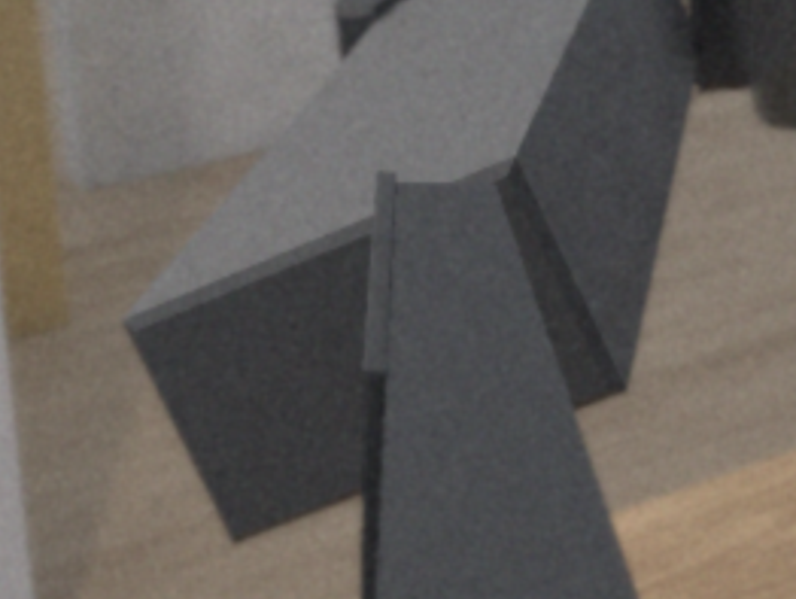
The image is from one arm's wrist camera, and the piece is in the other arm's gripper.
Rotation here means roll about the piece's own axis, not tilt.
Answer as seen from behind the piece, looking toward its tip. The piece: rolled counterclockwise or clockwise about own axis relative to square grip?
clockwise

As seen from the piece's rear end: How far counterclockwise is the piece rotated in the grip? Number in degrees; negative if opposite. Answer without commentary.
-19

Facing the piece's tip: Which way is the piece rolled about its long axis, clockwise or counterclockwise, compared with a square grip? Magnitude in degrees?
counterclockwise, 19°
